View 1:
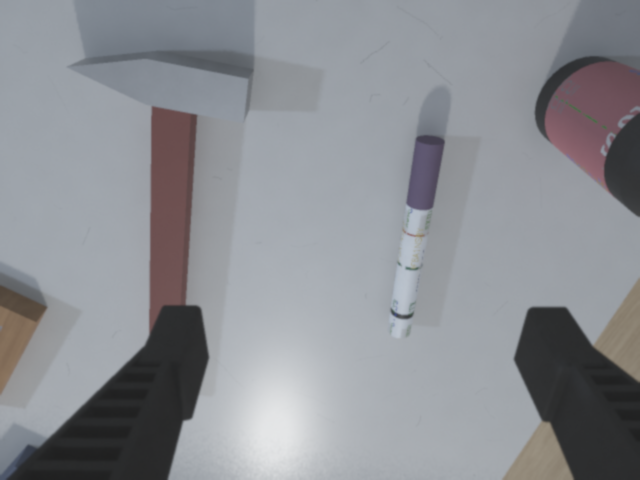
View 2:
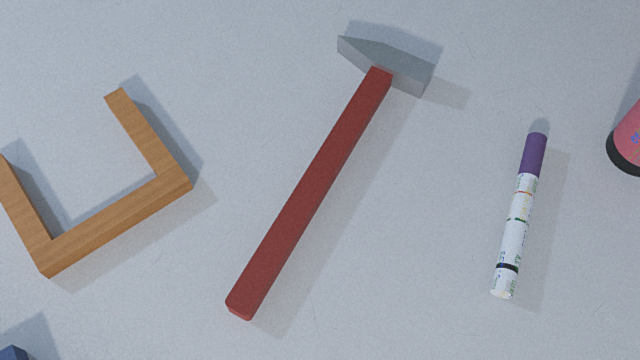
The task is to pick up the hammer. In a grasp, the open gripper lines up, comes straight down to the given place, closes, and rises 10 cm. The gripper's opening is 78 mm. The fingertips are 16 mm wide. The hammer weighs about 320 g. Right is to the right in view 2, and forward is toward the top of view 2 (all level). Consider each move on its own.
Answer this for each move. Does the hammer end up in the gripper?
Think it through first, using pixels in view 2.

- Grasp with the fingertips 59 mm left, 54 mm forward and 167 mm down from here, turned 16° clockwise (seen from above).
Open fingertips: (367, 42) and (444, 81)
Their height above the table: 9 mm
Way in: clear.
The fingers overlap it by 13 mm from their tips.
They meet a corner or a slope.
That's too steep for friction to hold.
Answer: No.

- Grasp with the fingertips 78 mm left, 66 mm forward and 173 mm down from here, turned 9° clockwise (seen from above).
Open fingertips: (344, 39) and (423, 70)
Their height above the table: 3 mm
Way in: a finger hits the hammer at (432, 67).
Answer: No.

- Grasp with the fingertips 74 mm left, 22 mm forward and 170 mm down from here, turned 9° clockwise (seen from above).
Open fingertips: (349, 76) and (432, 110)
Their height above the table: 6 mm
Way in: clear.
The fingers overlap it by 11 mm from their tips.
Width at the pads: 20 mm
Once gripped, the pads press on it head-on.
Weight: about 320 g
Center of mass: (380, 82), 4 mm horizontally from the middle of where it's gripped
The pads can hold that.
Answer: Yes.

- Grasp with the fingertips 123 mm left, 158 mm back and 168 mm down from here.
Open fingertips: (285, 281) and (388, 313)
Their height above the table: 8 mm
Way in: a finger hits the hammer at (277, 263).
Answer: No.
